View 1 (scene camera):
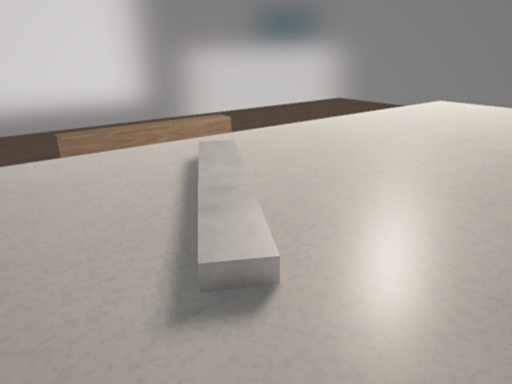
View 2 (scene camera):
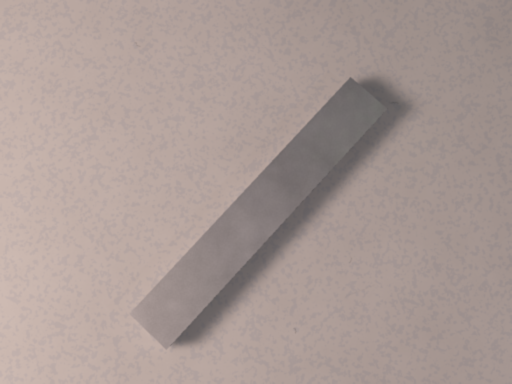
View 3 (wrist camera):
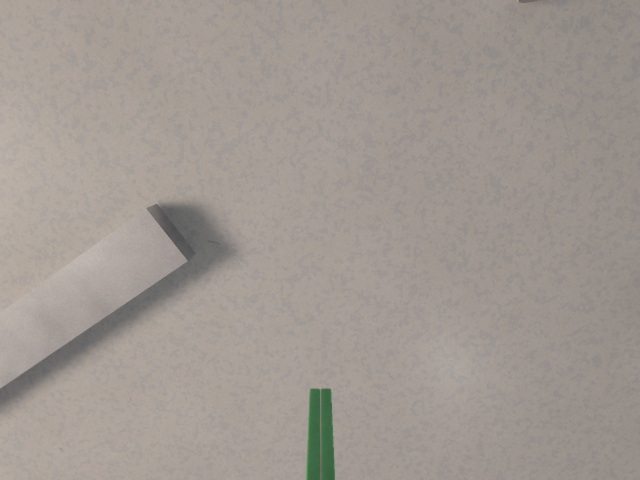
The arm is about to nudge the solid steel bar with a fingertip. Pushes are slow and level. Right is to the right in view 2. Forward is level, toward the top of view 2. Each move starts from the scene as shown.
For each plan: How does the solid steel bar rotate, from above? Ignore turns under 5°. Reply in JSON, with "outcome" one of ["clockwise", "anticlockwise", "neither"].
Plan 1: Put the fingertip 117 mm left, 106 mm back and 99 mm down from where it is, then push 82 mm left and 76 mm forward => {"outcome": "anticlockwise"}
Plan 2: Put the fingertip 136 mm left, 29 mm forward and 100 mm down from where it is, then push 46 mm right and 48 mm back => {"outcome": "clockwise"}
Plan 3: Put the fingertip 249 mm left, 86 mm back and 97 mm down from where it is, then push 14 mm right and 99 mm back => {"outcome": "anticlockwise"}
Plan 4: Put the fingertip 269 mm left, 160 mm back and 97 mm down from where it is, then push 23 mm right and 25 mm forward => {"outcome": "neither"}
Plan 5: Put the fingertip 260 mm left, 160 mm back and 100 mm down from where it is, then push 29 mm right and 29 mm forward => {"outcome": "neither"}
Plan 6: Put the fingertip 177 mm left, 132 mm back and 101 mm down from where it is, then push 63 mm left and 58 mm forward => {"outcome": "clockwise"}
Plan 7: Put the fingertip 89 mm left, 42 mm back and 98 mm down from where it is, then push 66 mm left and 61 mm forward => {"outcome": "anticlockwise"}
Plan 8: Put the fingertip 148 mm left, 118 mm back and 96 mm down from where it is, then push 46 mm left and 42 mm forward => {"outcome": "clockwise"}
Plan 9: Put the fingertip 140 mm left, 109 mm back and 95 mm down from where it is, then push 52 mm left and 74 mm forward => {"outcome": "clockwise"}
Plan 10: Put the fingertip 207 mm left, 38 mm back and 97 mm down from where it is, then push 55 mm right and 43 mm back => {"outcome": "anticlockwise"}
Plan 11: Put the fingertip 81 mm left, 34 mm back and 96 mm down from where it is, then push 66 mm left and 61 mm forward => {"outcome": "anticlockwise"}
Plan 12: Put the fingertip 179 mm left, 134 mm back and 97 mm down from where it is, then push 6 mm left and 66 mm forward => {"outcome": "clockwise"}
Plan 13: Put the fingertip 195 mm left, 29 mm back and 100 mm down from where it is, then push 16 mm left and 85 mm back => {"outcome": "anticlockwise"}
